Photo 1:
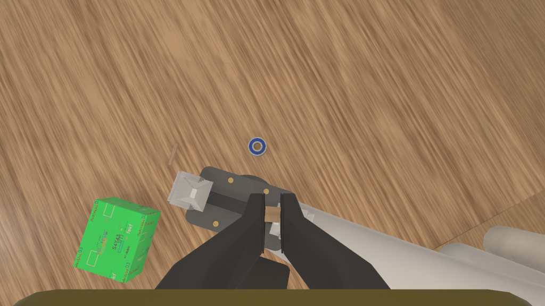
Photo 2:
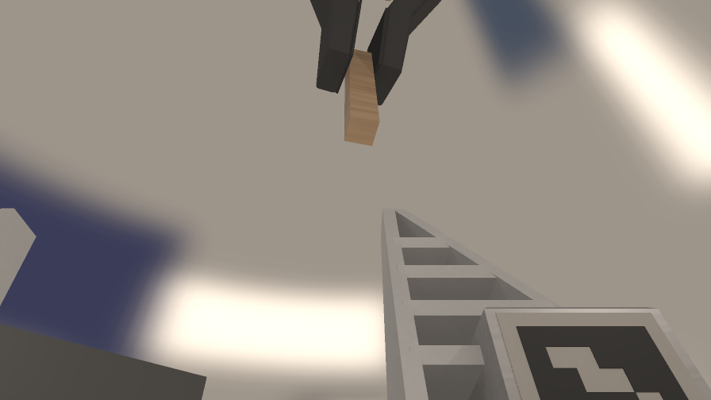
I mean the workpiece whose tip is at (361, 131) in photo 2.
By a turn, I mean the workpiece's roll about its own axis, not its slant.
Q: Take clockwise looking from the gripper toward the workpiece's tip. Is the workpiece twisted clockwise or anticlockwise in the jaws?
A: Clockwise
